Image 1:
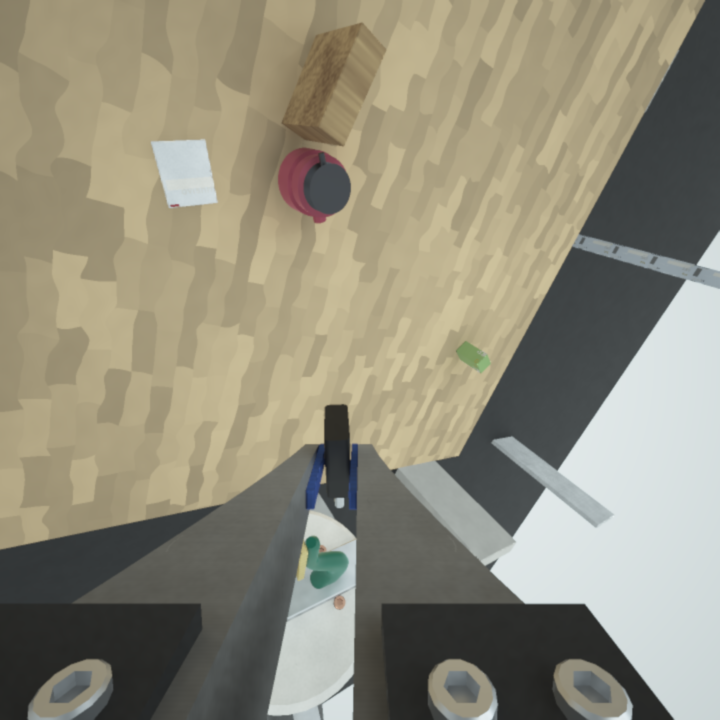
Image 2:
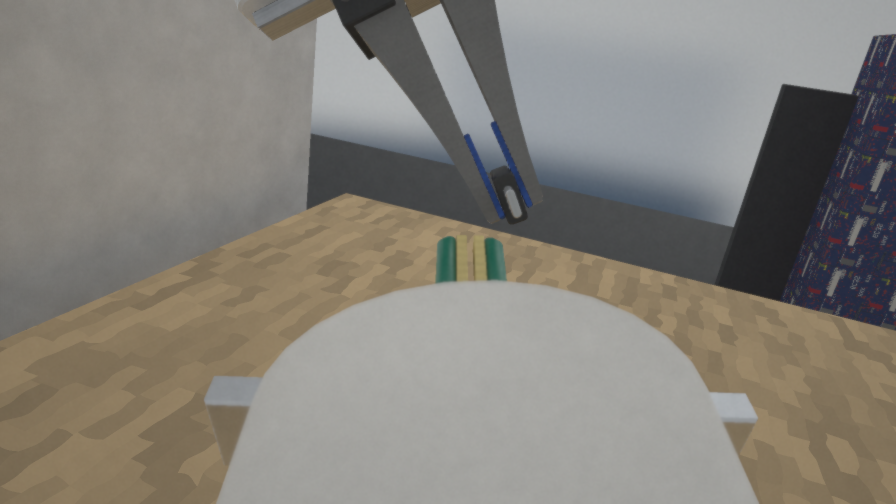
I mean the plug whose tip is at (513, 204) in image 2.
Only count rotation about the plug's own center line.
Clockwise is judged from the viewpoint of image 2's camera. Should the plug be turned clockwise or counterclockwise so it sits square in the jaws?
counterclockwise
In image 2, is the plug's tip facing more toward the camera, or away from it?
toward
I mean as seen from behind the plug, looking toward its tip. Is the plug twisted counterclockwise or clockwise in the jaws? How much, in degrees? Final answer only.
4 deg counterclockwise
